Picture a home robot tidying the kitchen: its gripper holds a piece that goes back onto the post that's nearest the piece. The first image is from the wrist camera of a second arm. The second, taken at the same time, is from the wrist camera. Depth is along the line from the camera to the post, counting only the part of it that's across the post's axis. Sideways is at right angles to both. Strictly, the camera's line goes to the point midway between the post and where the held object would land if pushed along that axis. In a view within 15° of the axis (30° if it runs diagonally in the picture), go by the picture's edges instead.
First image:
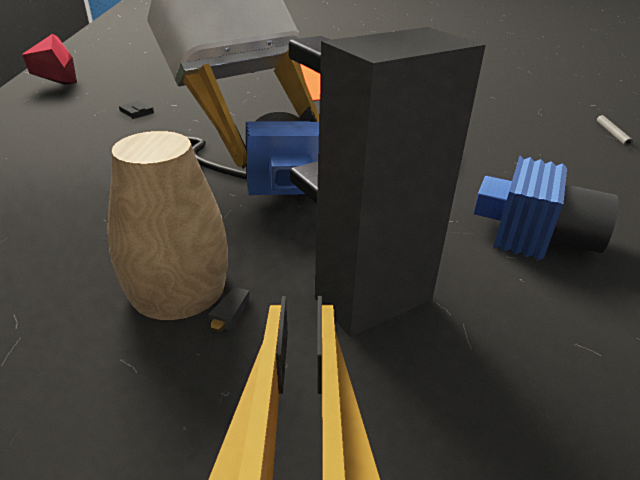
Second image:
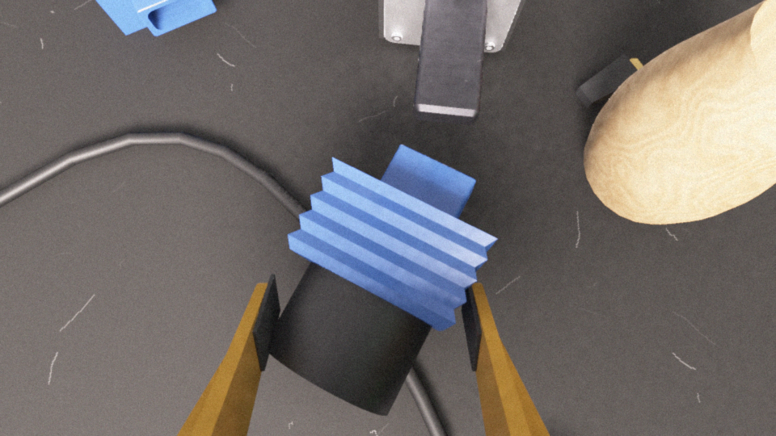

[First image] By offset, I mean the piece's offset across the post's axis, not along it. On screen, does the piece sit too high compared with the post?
No

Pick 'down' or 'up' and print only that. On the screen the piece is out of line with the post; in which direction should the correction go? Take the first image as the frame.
up

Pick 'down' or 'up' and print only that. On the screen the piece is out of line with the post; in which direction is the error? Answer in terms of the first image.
down

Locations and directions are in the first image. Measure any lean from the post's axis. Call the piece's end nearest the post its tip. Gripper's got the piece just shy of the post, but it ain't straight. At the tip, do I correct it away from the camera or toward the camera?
Away

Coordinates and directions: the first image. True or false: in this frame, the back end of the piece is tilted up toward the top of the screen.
True

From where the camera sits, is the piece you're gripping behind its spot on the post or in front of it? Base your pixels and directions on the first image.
Behind
